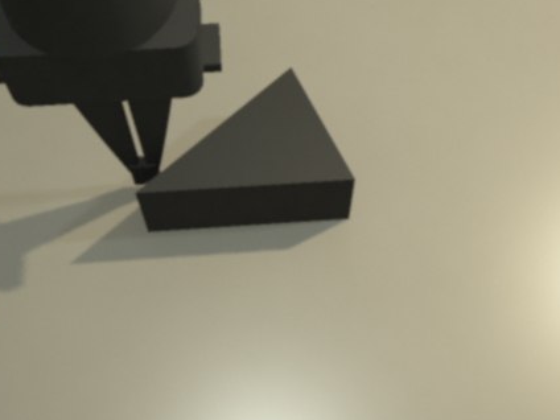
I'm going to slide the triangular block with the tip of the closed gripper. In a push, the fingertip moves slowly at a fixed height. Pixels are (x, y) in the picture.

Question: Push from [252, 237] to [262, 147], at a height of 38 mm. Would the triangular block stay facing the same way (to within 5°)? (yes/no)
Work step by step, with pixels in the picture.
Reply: In the picture, it goes mostly up.
The center of mass is at [262, 166]. Projected to the push's height, it's at [262, 150].
The push's line passes through the center of mass.
Pushing up, through the center of mass, slides it with almost no turn.
Answer: yes
